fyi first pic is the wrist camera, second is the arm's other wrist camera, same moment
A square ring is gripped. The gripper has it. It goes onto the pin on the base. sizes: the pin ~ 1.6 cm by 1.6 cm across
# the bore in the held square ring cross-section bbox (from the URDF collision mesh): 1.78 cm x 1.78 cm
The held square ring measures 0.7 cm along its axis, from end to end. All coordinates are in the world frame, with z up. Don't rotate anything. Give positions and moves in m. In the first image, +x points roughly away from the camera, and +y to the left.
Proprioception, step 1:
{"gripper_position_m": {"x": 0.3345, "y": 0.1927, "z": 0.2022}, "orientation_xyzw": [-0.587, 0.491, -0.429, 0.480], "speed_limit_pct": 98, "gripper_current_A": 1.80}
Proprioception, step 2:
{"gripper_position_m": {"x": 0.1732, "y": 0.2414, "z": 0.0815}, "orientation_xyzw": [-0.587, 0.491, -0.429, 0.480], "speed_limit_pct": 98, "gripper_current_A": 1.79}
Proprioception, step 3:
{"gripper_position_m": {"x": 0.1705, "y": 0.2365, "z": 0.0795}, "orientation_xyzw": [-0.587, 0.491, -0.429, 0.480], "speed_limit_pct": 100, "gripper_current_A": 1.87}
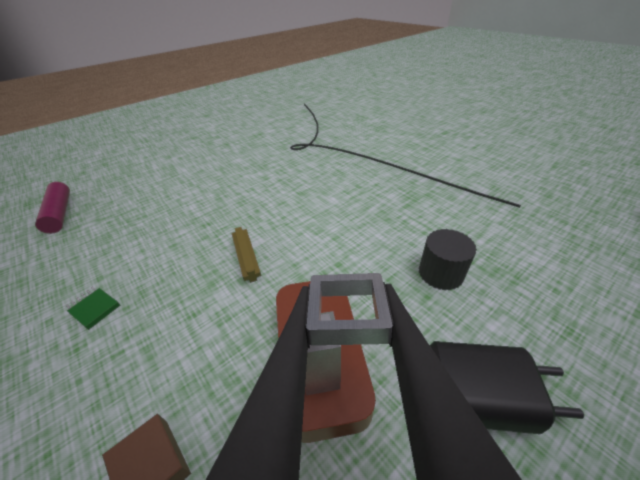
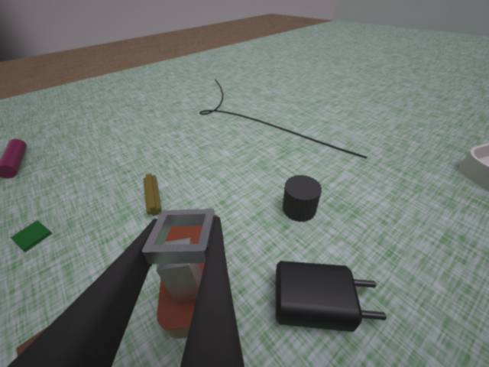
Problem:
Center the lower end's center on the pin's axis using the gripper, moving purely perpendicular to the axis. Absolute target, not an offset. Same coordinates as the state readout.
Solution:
{"x": 0.1744, "y": 0.2485, "z": 0.0795}
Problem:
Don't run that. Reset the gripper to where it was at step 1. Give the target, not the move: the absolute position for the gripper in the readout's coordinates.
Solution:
{"x": 0.3345, "y": 0.1927, "z": 0.2022}
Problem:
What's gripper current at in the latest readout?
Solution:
1.87 A
